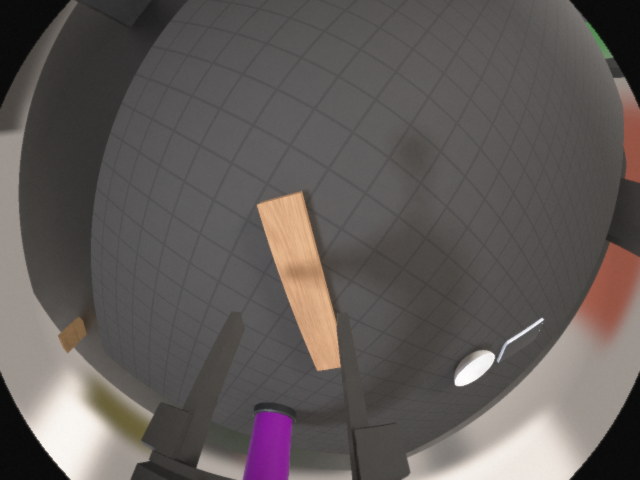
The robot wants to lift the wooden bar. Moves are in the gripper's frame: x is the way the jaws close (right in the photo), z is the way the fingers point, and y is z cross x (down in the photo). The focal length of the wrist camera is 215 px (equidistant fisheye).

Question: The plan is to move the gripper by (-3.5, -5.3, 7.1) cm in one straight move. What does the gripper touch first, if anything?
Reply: Nothing
